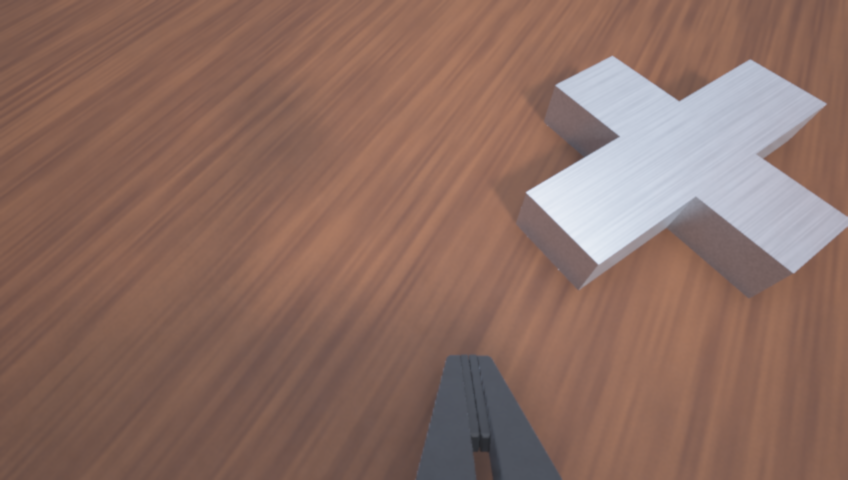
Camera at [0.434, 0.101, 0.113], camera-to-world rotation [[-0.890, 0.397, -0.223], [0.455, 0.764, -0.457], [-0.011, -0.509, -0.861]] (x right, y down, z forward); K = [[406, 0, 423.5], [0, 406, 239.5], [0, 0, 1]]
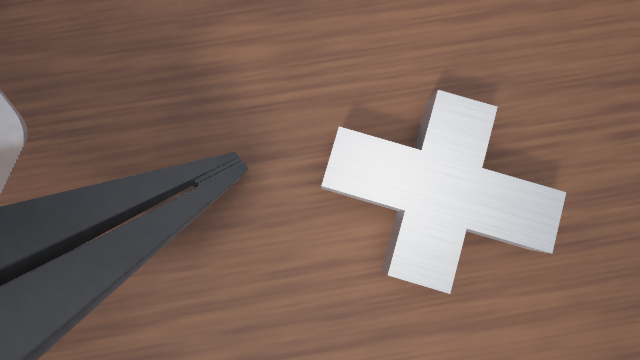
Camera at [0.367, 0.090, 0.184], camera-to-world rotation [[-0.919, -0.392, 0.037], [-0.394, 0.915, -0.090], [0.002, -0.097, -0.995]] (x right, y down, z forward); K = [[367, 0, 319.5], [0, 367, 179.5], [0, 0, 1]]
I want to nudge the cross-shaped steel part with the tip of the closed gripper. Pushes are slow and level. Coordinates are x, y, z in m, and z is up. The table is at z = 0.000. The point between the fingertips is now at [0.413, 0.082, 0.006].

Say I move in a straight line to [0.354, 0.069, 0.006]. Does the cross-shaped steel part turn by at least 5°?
No.

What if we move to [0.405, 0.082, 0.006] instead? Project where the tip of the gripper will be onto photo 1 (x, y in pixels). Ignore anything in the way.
[494, 347]

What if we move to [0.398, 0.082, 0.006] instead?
[515, 335]
